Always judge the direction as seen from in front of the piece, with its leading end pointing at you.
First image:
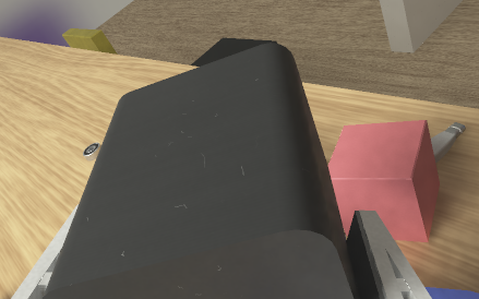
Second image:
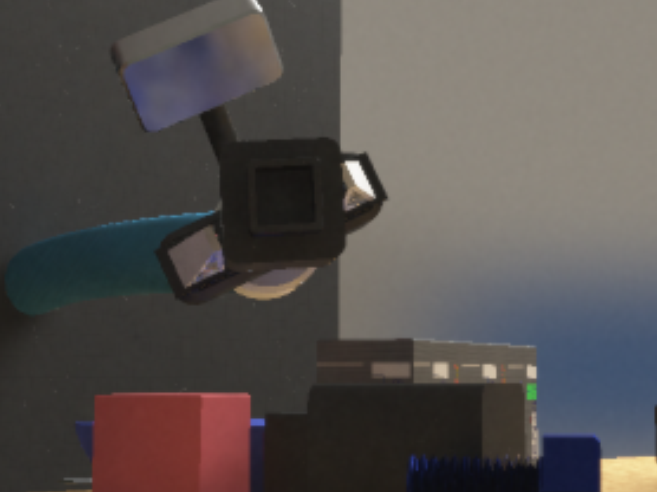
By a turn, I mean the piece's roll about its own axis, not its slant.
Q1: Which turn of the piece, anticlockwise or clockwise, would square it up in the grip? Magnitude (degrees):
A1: 22 deg anticlockwise

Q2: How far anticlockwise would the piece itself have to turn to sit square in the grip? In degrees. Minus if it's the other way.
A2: 22

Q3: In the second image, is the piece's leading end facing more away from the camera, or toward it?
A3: toward
